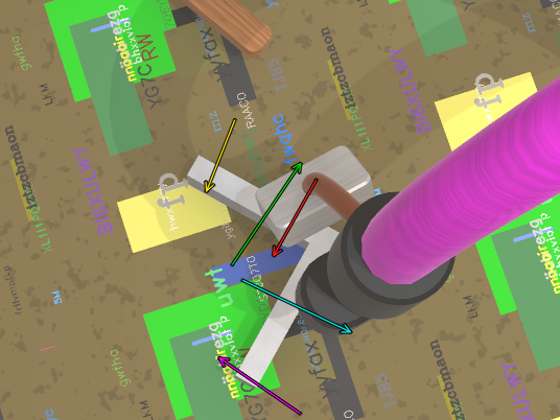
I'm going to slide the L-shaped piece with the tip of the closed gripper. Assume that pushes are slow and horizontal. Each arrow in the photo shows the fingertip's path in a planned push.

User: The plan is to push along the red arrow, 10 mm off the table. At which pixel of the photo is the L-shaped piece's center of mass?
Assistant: [272, 260]

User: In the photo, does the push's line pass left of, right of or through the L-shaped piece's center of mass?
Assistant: Through it

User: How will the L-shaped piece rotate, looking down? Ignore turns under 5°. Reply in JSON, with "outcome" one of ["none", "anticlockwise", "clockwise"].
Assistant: {"outcome": "none"}
